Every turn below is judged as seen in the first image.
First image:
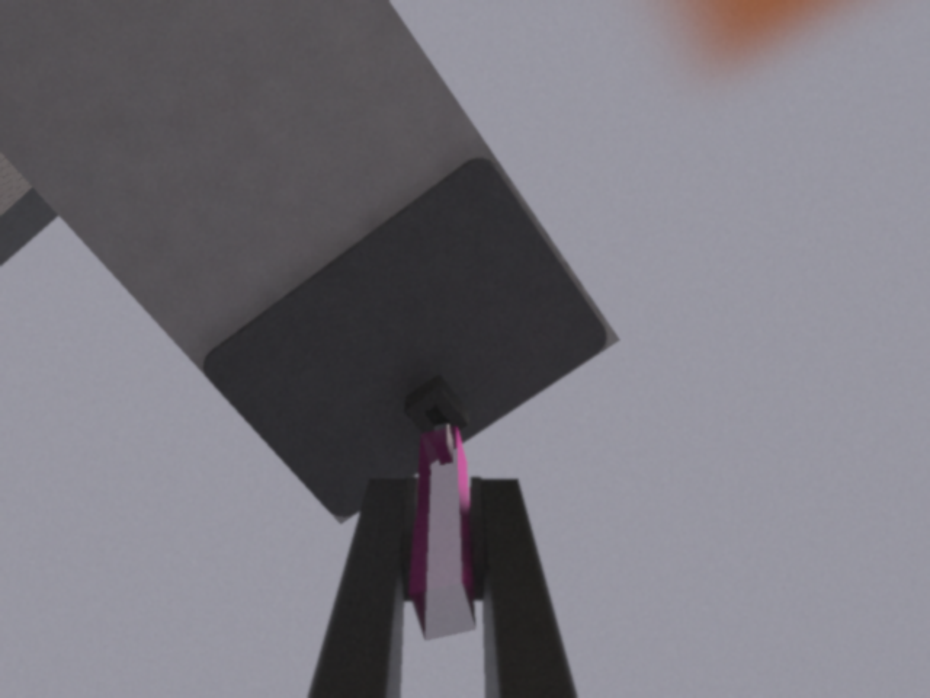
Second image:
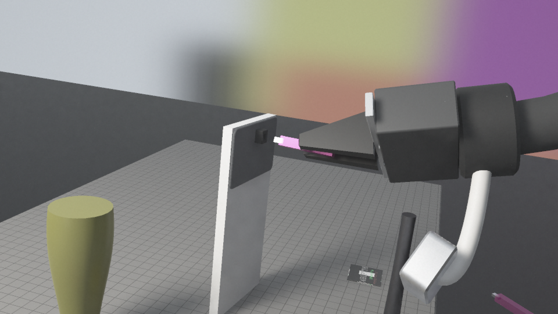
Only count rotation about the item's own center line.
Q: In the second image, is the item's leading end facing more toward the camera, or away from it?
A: away
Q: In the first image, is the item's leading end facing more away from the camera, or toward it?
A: away
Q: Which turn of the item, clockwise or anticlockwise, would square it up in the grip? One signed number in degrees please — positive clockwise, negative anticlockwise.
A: 15
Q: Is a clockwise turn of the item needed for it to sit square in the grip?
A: yes
